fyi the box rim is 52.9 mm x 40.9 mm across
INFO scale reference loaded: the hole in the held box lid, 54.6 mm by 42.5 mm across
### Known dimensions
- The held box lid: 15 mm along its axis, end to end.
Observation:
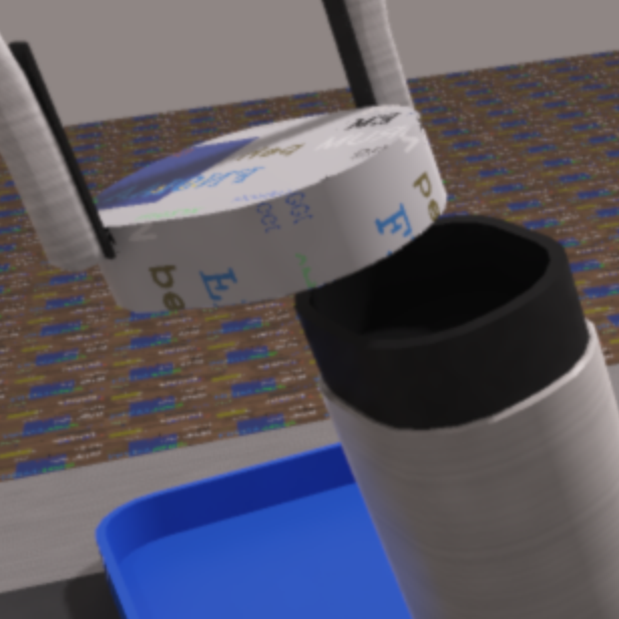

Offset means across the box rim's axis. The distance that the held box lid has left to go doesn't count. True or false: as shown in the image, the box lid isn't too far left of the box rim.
False
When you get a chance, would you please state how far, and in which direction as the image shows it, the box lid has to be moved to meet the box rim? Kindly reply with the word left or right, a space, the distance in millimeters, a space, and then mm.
right 21.0 mm
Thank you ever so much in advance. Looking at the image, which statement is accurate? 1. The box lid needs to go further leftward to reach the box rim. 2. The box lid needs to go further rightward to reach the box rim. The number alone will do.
2
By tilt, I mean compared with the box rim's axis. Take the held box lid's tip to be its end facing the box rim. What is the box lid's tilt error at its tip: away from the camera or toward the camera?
The tip is off by 4.0° toward the camera.
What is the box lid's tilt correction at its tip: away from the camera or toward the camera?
The tip needs 4.0° away from the camera.
